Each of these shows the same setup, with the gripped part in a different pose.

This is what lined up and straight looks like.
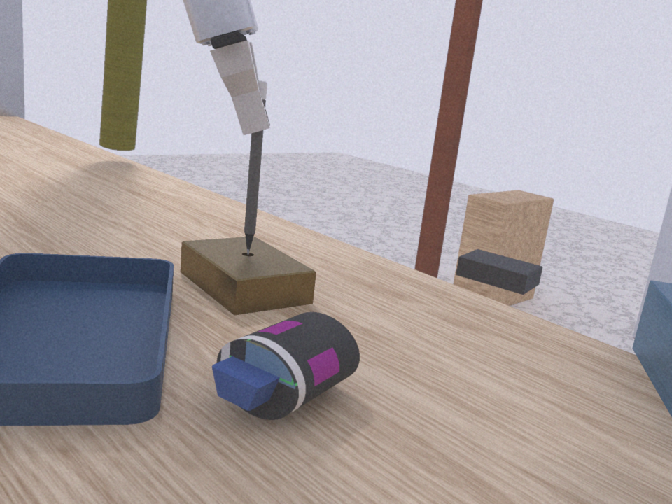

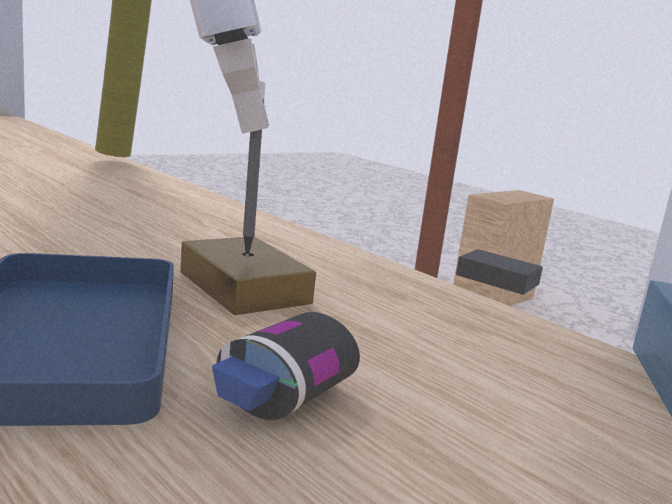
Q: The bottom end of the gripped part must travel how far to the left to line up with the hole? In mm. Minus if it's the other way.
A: -1
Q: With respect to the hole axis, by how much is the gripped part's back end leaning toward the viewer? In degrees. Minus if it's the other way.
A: -13.7
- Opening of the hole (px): (248, 254)
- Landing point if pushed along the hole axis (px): (246, 263)
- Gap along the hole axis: 3 mm

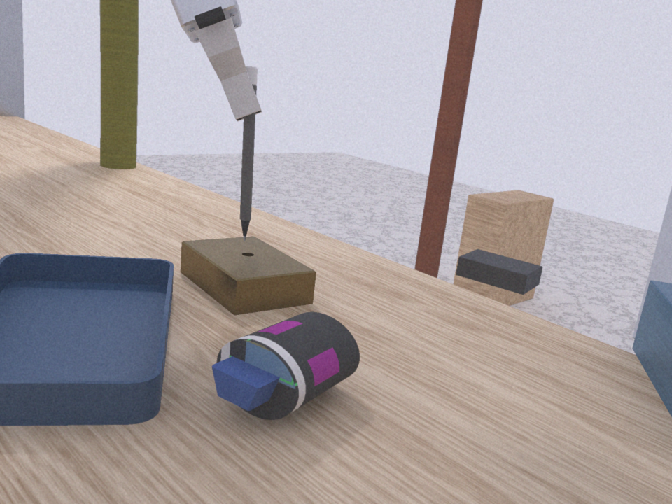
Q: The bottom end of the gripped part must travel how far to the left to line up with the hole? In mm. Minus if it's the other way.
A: -3
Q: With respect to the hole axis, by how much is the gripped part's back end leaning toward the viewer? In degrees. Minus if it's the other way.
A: -0.4
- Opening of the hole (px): (248, 254)
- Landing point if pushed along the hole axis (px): (243, 252)
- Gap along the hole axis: 9 mm

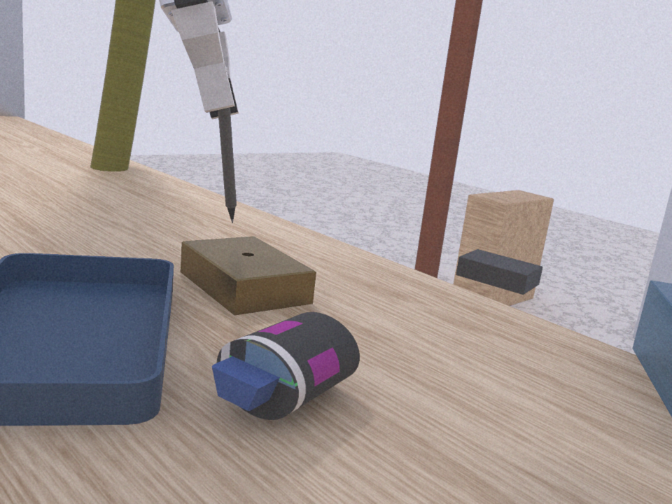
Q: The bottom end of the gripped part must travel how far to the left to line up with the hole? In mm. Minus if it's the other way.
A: -13
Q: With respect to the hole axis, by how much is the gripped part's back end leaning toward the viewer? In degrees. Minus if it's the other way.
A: 22.6
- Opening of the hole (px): (248, 254)
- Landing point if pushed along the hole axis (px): (230, 244)
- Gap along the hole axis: 17 mm

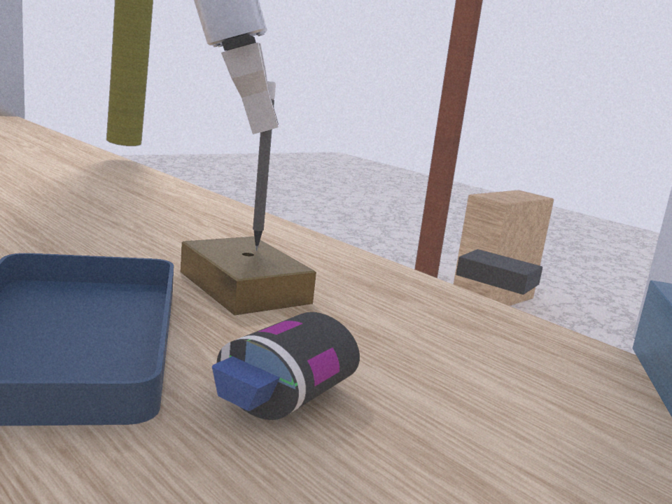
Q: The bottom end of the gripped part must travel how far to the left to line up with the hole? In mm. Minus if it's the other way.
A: 6
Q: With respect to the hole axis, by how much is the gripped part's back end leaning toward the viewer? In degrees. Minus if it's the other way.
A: -0.7
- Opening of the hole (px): (248, 254)
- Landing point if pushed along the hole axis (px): (256, 251)
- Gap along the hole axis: 0 mm

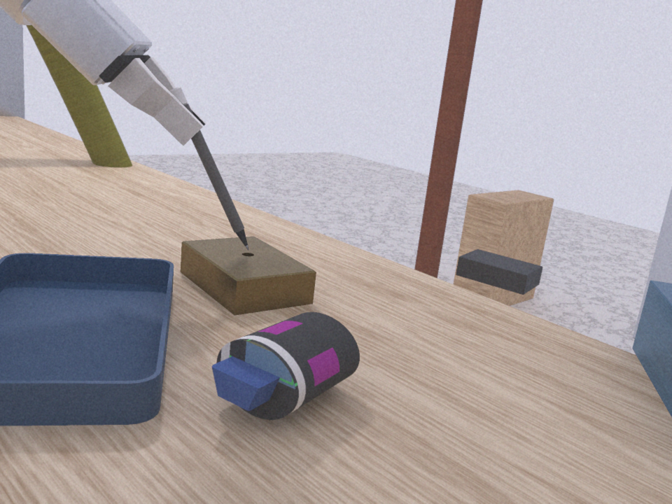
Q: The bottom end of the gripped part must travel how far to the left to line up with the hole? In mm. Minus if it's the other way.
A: 0
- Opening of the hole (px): (248, 254)
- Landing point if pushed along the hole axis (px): (248, 254)
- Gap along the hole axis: 3 mm

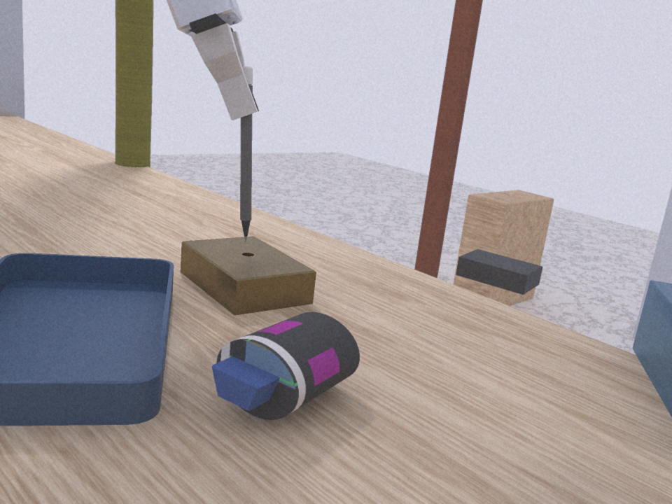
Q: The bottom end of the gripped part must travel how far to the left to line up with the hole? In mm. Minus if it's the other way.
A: -2
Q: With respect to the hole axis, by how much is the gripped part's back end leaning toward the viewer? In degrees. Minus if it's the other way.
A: -3.3
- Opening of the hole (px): (248, 254)
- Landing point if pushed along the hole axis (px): (244, 253)
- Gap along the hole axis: 9 mm

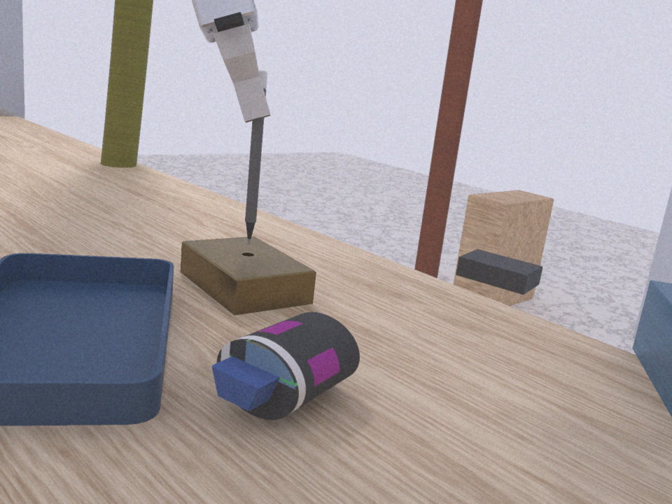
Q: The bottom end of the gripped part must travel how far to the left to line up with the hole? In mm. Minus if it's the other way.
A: 0
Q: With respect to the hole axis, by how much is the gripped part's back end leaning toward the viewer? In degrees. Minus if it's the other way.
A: -8.6
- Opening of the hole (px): (248, 254)
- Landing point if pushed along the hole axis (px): (248, 254)
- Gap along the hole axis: 8 mm
